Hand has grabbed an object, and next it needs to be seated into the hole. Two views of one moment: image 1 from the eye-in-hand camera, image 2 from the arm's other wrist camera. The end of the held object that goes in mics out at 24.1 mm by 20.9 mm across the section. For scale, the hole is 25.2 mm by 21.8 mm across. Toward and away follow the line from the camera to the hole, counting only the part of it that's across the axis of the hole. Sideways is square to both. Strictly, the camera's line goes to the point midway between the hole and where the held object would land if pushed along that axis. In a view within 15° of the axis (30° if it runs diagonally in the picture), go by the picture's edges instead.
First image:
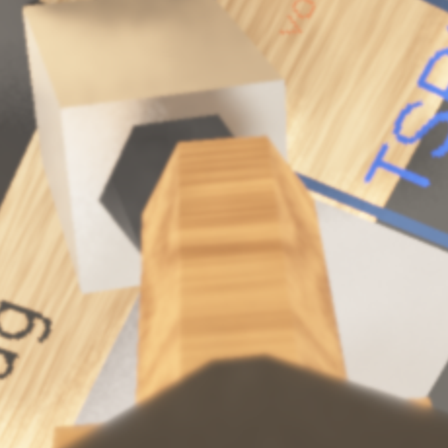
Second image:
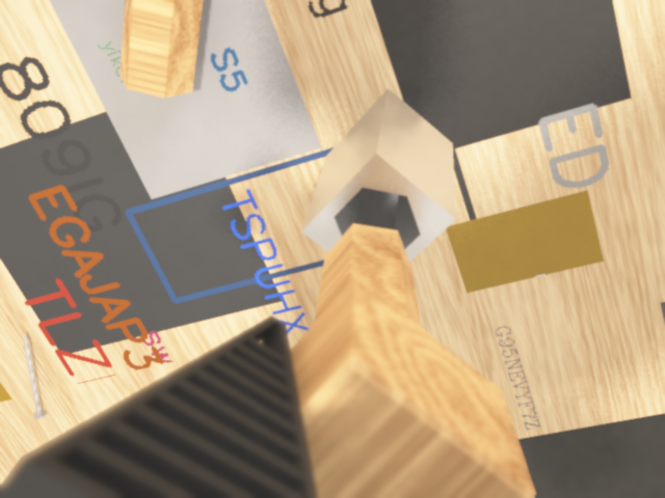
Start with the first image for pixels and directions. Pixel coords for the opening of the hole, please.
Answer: (181, 188)
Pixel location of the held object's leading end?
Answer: (228, 206)
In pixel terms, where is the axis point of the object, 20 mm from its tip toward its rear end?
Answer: (233, 278)
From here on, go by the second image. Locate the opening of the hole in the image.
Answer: (377, 225)
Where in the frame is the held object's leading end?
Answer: (368, 263)
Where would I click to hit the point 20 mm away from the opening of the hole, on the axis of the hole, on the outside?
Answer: (372, 261)
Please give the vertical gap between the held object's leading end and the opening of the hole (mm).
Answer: 13.6 mm
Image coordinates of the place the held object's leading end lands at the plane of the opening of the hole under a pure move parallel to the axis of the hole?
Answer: (372, 239)
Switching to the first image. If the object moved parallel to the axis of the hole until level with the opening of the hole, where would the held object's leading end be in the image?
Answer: (208, 172)
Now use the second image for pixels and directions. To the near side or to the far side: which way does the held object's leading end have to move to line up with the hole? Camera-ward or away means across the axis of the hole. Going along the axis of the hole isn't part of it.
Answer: near side
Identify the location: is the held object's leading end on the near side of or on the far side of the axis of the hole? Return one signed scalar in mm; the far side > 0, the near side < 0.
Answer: 4.7
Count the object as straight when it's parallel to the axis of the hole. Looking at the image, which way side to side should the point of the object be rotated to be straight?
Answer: Right
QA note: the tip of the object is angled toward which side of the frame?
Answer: Left
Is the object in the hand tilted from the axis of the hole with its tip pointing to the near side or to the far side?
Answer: far side
